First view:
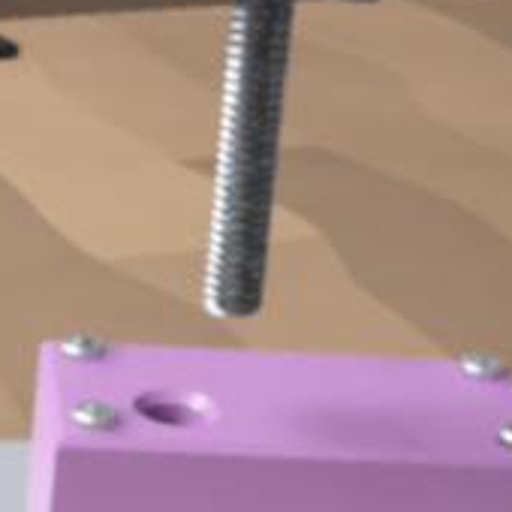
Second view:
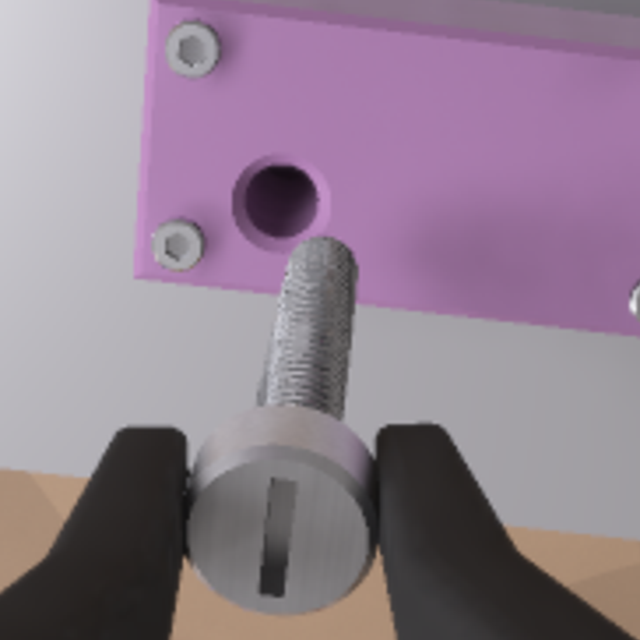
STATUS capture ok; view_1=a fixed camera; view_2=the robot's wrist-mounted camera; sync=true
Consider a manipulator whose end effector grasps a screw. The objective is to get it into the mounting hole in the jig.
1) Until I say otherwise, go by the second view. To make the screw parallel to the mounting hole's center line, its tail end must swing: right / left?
Right

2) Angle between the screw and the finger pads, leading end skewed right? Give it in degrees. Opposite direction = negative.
5

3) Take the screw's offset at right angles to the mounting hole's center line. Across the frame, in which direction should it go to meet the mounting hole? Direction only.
left
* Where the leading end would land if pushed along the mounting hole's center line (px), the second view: (324,230)
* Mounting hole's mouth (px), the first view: (176,407)

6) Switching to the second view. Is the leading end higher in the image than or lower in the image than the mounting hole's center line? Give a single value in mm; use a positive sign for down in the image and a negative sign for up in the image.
3
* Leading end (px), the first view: (232,306)
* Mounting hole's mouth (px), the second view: (281,204)
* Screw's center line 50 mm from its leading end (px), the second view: (283,502)

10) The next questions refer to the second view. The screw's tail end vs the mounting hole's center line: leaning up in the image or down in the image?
Down

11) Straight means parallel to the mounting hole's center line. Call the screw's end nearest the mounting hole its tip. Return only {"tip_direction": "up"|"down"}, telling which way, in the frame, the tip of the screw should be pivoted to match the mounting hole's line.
{"tip_direction": "down"}
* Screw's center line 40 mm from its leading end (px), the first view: (262,19)
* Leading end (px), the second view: (323,268)
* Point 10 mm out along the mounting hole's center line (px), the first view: (184,340)
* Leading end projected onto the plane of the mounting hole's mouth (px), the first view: (218,417)
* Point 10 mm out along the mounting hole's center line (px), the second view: (277,225)
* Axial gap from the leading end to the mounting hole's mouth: 16 mm

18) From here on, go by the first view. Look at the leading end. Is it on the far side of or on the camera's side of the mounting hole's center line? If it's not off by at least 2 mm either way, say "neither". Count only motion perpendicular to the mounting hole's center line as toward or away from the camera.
neither

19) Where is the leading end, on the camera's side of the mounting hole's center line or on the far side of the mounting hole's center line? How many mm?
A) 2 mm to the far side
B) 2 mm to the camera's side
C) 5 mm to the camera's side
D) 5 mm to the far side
B
